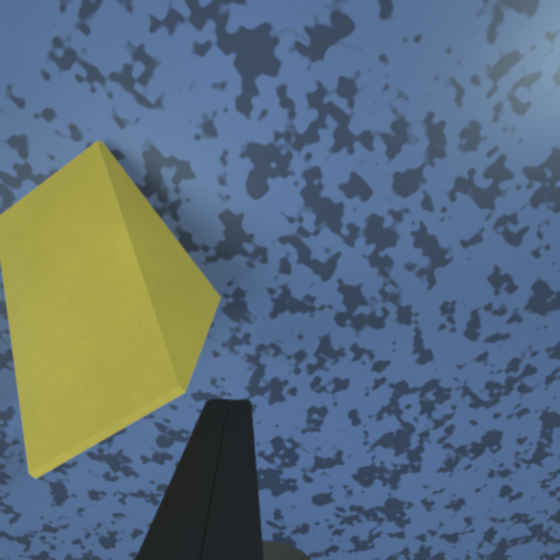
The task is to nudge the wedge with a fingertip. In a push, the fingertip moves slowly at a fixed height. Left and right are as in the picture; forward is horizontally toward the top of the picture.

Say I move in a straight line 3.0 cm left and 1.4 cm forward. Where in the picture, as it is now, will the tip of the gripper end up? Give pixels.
(119, 367)

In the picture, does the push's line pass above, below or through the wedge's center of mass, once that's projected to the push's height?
Below it

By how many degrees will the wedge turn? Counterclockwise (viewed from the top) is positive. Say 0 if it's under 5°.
-21

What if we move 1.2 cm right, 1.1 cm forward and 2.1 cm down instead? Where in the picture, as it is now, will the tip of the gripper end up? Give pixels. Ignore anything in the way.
(269, 336)

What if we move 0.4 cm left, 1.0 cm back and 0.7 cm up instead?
(214, 450)

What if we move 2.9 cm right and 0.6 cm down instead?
(321, 388)

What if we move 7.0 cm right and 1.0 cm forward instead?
(464, 370)

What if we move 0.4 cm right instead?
(242, 404)
